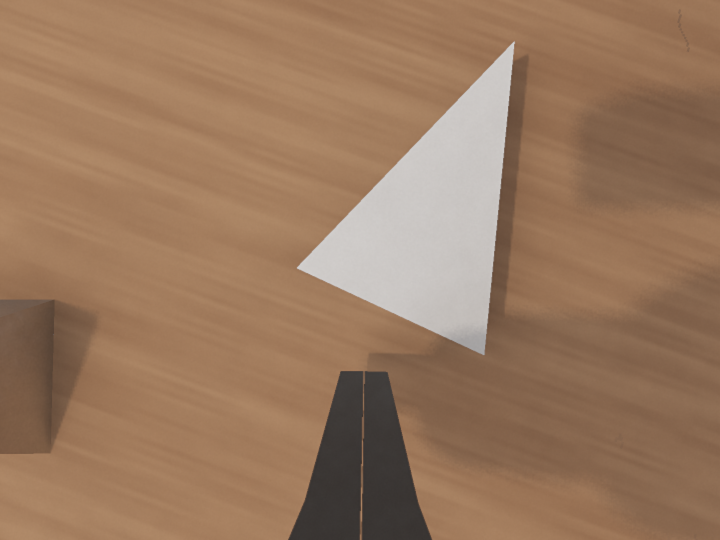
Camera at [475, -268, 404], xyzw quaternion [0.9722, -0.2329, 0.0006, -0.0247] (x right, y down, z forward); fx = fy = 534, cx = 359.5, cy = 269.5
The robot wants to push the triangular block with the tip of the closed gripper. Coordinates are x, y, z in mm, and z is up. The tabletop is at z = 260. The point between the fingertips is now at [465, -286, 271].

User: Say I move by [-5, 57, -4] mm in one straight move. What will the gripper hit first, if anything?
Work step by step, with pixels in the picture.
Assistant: Path of the gripper's tip: [363, 380] to [247, 189]
Height above the table: 11 mm to 7 mm
After 25 mm, a finger hits the triangular block at [333, 285].
Answer: The triangular block
